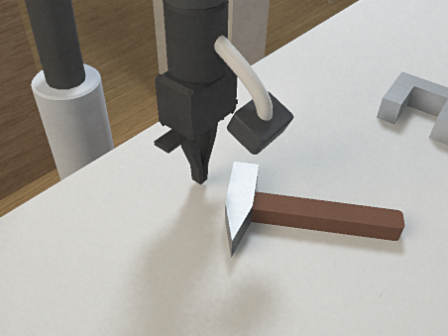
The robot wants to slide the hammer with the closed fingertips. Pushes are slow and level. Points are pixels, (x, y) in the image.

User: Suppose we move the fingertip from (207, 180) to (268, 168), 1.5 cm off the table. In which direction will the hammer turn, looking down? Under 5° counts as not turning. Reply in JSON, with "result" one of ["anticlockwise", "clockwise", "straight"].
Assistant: {"result": "clockwise"}
